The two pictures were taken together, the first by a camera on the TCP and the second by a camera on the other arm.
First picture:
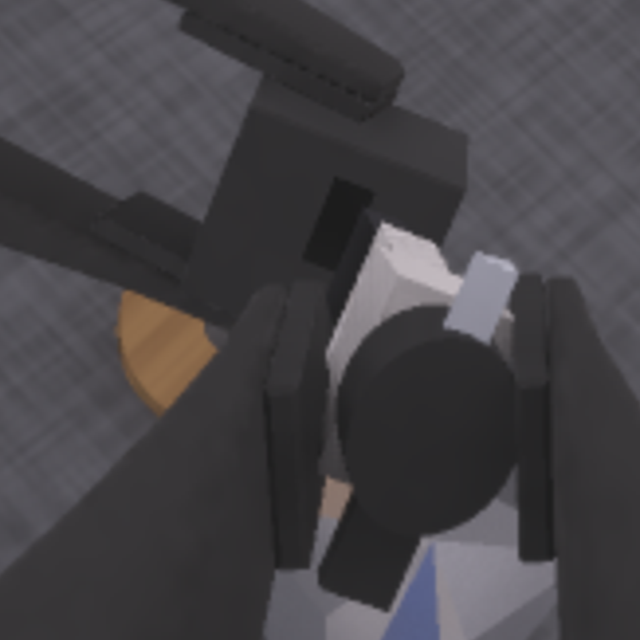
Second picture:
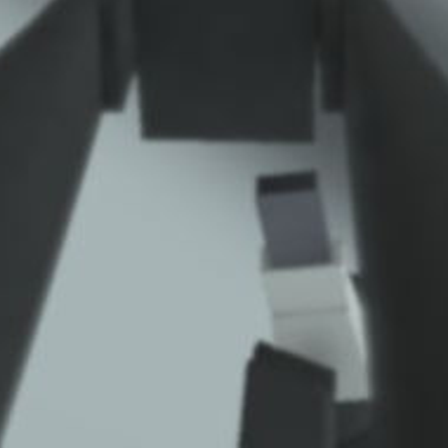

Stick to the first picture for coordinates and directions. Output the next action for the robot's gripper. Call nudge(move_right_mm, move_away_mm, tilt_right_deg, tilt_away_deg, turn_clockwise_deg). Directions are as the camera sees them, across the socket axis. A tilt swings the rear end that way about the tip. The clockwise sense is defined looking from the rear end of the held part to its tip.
nudge(-3.1, 3.6, -7, 7, -1)

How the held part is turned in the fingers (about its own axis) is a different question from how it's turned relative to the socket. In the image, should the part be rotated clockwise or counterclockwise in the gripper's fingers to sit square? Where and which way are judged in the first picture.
counterclockwise

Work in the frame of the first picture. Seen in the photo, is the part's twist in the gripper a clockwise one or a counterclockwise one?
It's a clockwise twist.
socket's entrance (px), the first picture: (338, 226)
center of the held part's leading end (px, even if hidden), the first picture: (364, 258)
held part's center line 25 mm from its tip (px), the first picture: (391, 327)
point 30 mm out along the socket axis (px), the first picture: (315, 326)
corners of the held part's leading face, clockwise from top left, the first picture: (363, 207), (402, 223), (365, 308), (326, 294)
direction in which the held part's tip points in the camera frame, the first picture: [-0.16, -0.21, 0.96]
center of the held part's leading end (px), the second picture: (285, 182)
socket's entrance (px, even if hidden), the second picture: (253, 83)
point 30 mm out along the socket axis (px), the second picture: (257, 249)
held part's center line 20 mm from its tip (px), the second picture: (305, 274)
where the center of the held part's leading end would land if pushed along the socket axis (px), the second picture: (284, 72)
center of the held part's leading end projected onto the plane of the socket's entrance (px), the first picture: (375, 199)

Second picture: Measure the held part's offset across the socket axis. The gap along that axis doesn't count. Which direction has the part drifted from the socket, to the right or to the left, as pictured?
It has drifted to the right.

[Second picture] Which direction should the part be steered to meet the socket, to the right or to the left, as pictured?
It should be steered to the left.
